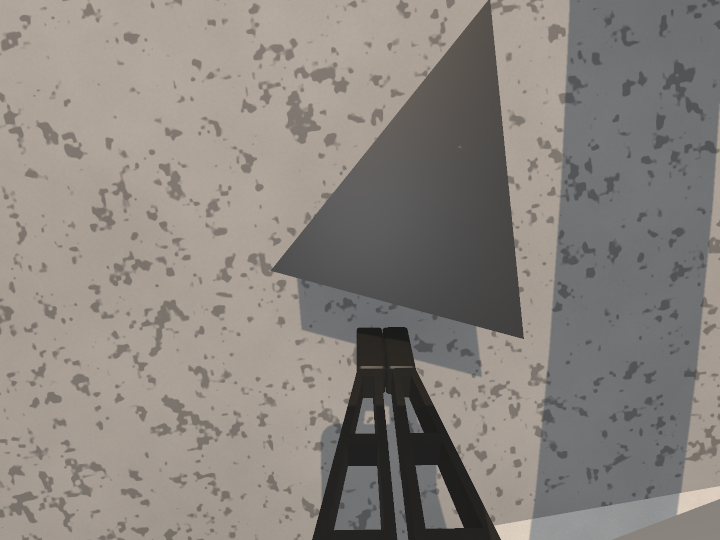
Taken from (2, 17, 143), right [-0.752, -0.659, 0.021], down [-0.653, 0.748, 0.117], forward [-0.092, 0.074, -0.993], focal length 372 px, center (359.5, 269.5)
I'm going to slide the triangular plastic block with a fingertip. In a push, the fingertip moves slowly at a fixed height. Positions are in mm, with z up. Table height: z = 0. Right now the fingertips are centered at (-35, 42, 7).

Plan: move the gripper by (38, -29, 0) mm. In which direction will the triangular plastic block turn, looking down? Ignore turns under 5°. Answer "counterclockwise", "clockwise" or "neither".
clockwise
